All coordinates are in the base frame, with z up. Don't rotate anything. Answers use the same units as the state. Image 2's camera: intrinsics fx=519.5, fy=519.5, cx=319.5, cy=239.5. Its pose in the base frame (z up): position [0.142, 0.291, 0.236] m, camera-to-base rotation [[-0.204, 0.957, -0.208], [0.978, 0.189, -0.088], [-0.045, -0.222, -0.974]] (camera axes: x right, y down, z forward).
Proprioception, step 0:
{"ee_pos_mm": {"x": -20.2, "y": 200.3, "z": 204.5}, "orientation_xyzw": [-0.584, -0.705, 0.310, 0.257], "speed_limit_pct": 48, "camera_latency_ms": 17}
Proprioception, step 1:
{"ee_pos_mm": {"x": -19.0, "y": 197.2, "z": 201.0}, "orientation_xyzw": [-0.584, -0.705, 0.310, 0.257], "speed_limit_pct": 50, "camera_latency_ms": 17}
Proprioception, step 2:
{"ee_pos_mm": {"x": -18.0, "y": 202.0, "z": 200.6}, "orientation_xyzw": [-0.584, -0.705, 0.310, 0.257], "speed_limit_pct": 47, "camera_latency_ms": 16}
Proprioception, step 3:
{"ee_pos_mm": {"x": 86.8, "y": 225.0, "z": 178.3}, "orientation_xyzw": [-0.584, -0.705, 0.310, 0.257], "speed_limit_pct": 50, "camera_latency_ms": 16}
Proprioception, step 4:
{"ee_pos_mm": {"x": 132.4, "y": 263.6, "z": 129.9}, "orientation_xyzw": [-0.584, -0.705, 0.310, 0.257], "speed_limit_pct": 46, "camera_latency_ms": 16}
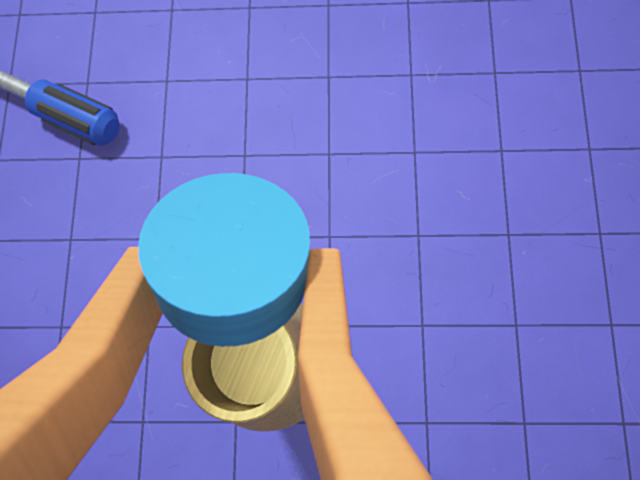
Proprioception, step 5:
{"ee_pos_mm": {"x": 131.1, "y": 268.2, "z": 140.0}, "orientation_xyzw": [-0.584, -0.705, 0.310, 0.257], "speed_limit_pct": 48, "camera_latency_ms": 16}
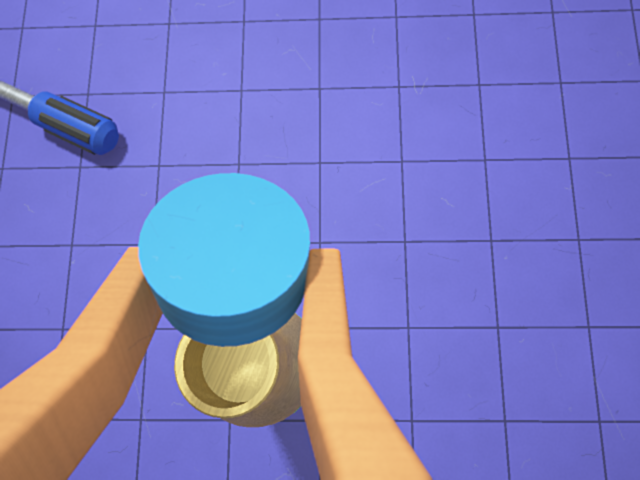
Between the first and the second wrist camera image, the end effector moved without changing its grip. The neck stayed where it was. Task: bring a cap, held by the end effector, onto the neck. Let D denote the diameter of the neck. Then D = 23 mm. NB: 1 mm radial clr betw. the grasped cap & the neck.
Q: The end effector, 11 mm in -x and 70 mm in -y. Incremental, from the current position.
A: {"x": -11.0, "y": -70.0, "z": 0.0}
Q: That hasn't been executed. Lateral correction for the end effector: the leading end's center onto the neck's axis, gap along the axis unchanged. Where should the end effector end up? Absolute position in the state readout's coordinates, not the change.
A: {"x": 147.5, "y": 266.4, "z": 140.0}
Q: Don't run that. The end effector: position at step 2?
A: {"x": -18.0, "y": 202.0, "z": 200.6}
